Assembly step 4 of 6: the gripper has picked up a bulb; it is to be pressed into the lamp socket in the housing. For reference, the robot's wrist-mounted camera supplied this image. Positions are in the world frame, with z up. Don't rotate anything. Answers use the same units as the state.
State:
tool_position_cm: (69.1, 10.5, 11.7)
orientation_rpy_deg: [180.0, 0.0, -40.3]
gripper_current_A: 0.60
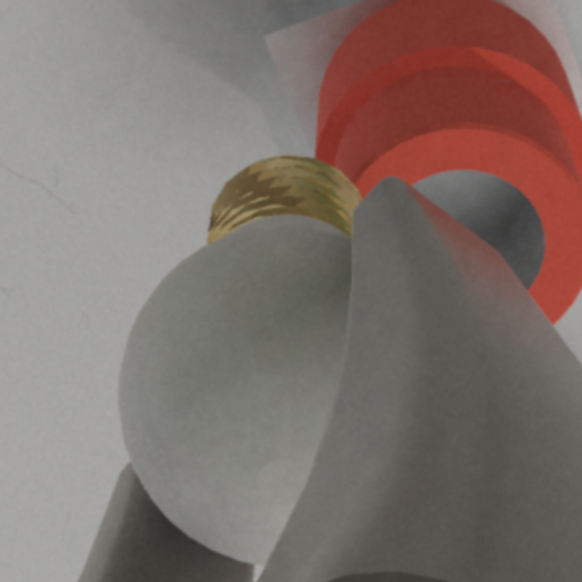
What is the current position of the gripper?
(69.1, 10.5, 11.7)
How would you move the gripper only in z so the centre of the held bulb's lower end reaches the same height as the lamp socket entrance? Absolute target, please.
(69.1, 10.5, 11.2)
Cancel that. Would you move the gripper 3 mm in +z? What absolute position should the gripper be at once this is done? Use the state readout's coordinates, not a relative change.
(69.1, 10.5, 12.0)
